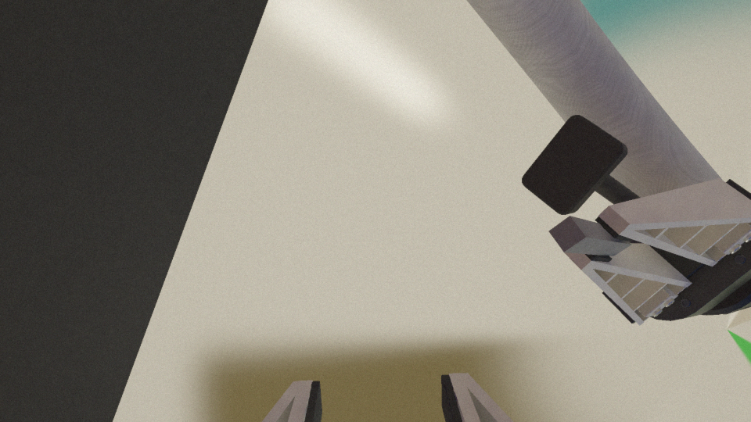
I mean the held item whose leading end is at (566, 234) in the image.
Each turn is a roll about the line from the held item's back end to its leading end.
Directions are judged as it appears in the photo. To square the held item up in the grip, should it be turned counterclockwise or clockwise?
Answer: counterclockwise
